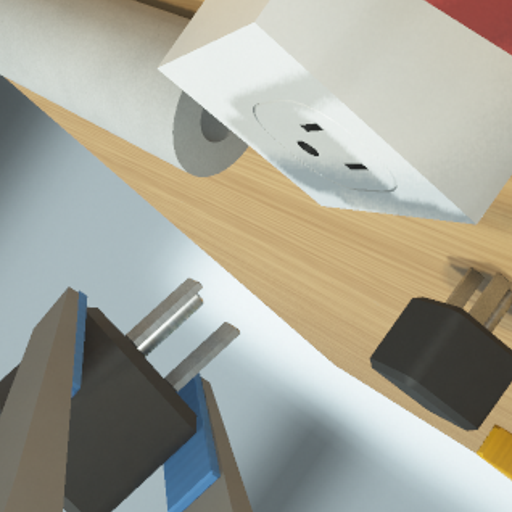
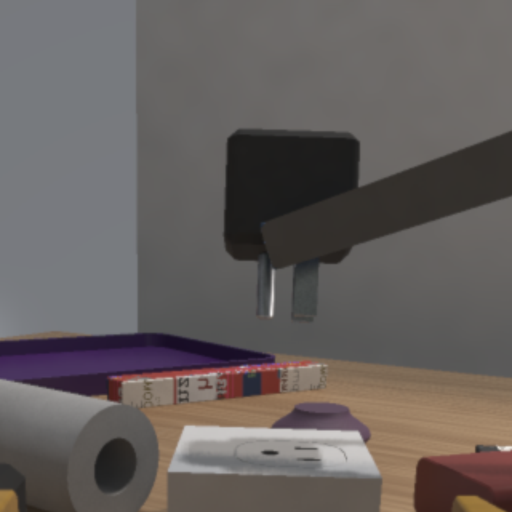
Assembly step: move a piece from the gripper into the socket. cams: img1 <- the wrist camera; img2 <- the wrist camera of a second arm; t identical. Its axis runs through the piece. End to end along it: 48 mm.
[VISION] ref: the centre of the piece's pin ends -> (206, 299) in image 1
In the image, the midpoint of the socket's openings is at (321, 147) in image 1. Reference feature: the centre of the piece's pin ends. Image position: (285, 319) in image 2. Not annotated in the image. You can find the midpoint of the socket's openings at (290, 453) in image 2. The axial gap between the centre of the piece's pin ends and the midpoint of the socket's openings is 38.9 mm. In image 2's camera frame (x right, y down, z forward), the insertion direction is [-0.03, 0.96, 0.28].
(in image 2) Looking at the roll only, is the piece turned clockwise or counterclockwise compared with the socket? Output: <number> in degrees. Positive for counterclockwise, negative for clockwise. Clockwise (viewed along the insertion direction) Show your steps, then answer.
Across its tip, its midline runs from (256, 318) to (314, 320)
Matched to the socket, that would run from (256, 318) to (314, 320)
So it's rolled about 0°
Final answer: 0
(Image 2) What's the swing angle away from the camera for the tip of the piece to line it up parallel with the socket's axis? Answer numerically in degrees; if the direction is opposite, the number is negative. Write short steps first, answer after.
If it were straight, the piece would be seen about 85° from end-on
It's seen about 98° from end-on
Its back end leans 98 - 85 = 13° away from the camera, so its tip points towards the camera
Final answer: 13
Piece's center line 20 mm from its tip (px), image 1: (136, 364)
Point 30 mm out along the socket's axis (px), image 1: (237, 267)
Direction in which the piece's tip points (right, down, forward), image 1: [0.74, -0.67, 0.07]
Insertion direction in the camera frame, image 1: [0.58, -0.82, -0.01]
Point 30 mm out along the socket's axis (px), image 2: (294, 351)
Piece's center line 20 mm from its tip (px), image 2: (288, 247)
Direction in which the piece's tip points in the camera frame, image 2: [-0.04, 1.00, 0.06]
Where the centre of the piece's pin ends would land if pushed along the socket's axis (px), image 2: (279, 453)
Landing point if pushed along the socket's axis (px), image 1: (314, 148)
